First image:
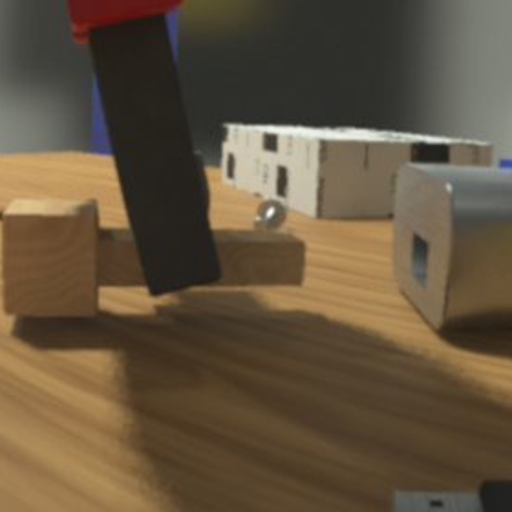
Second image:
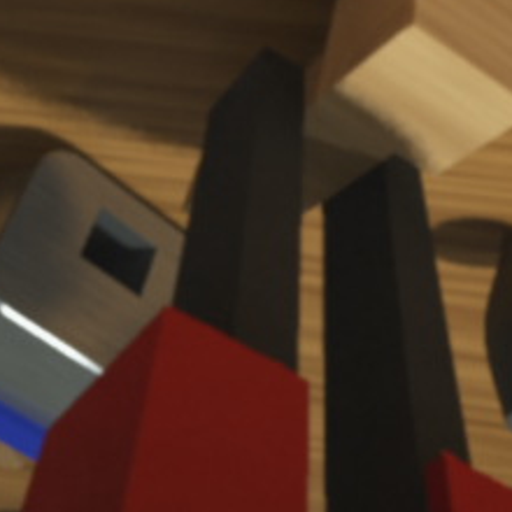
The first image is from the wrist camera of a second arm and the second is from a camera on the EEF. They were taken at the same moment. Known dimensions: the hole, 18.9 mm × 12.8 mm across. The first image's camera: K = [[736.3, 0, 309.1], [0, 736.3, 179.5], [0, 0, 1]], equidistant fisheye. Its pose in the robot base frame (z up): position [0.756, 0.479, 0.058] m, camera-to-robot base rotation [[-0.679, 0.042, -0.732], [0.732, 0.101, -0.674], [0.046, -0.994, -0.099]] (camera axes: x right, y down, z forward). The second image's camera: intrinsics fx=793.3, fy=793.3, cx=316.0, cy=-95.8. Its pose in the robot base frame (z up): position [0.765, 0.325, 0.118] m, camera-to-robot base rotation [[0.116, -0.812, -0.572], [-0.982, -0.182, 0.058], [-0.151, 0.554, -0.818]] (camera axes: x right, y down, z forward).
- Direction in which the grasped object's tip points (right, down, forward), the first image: [0.95, 0.02, 0.30]
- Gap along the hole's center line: 0.0346 m
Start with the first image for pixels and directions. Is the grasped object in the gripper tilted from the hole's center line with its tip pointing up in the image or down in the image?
Up
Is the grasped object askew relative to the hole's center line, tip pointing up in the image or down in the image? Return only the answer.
Up
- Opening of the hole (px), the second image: [120, 251]
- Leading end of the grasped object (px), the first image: [296, 256]
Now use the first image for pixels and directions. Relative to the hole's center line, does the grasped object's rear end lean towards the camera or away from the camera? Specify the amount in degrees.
Towards, 12°
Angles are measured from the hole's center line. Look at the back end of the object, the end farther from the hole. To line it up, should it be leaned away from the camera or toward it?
Away
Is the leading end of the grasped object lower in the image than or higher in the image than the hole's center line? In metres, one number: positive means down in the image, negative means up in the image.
0.0000
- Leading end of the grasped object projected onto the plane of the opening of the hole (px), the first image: [419, 259]
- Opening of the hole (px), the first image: [419, 259]
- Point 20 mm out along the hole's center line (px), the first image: [349, 258]
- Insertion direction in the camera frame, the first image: [0.99, 0.04, 0.09]
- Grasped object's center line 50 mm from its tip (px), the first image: [113, 256]
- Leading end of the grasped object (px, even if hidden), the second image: [221, 207]
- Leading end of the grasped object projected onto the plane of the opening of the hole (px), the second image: [121, 252]
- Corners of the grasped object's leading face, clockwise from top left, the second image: [197, 171], [256, 205], [246, 245], [184, 210]
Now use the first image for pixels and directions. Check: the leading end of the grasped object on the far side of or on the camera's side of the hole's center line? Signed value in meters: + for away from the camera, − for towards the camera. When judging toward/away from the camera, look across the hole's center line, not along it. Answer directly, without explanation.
+0.0002
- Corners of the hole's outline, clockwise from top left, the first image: [413, 231], [429, 243], [425, 289], [410, 274]
